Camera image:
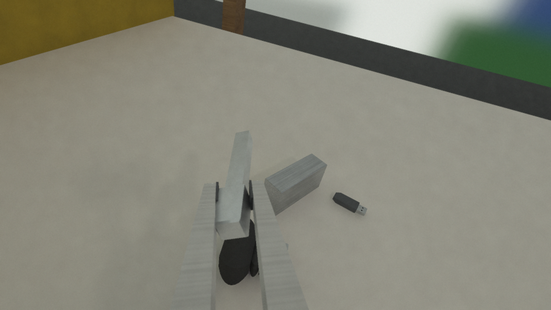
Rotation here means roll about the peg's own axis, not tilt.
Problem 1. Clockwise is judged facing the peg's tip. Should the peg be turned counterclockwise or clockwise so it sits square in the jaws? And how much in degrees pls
16 degrees counterclockwise
